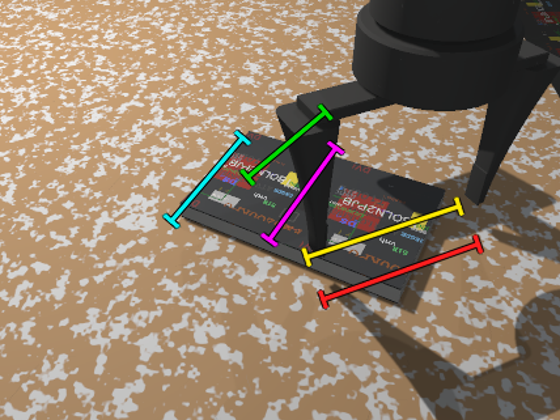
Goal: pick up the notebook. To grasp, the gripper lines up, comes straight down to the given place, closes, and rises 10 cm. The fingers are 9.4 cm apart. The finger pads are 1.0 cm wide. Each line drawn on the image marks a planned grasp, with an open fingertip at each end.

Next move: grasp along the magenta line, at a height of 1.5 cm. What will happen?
The fingers miss it, and close on air.
